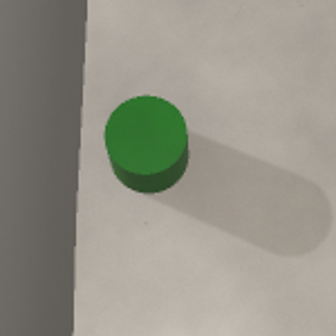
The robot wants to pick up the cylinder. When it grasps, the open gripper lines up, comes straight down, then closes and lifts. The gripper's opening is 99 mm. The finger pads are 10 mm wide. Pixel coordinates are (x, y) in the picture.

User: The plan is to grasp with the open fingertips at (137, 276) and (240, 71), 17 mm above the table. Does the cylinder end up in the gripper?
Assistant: No.
